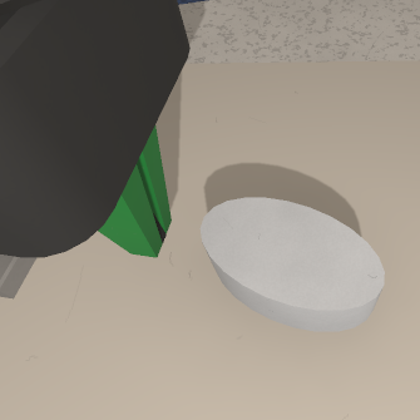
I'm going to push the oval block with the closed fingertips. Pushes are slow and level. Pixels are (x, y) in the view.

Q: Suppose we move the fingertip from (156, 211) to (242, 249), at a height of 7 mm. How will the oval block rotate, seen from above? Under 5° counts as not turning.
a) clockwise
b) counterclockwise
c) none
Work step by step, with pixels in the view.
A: In the view, it goes mostly right.
The center of mass is at (290, 264). Projected to the push's height, it's at (291, 270).
The push's line passes through the center of mass.
Pushing right, through the center of mass, slides it with almost no turn.
Answer: c
